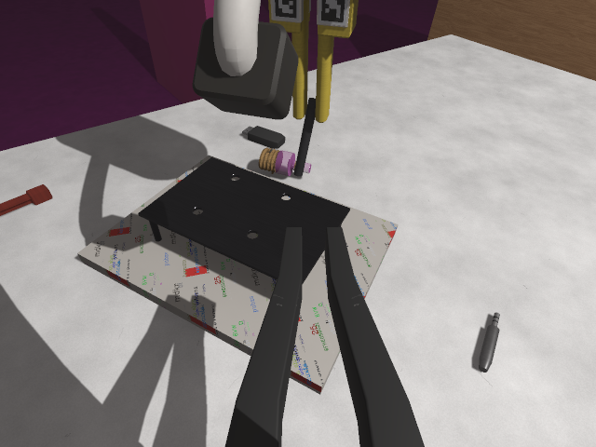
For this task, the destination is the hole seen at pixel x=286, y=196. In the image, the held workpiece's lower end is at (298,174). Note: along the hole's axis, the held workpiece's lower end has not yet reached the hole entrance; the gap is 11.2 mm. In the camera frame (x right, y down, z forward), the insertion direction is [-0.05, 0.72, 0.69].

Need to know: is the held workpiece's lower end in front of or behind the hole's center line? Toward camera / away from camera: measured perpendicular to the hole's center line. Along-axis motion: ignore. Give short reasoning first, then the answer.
Lower end at (298,174), hole at (286,196)
Gap along the axis ≈ 11.2 mm
Pushed straight in, it lands at (297,186)
Its miss has a component of 11.3 px away from the viewer
Scale that way ≈ 0.81 px/mm
Offset = 11.3 / 0.81 = 14.0 mm
Final answer: Behind

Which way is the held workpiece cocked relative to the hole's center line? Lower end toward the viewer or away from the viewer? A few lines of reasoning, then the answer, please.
If it were straight, the held workpiece would be seen about 54° from end-on
It's seen about 62° from end-on
Its top leans 62 - 54 = 8° away from the viewer, so its lower end points toward the viewer
Final answer: Toward

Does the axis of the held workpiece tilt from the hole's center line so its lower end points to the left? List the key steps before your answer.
Lower end at (298,174)
50 mm back along its center line: (311,110)
If it were straight, that would be at (302,113)
The difference has a component of 9.5 px to the right
At about 1.48 px/mm, that's 9.5 / 1.48 = 6.4 mm
Its top leans asin(6.4 / 50) = 7° that way, so its lower end points to the left
Final answer: Yes
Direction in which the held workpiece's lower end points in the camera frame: [-0.18, 0.79, 0.58]
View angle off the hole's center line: 50°
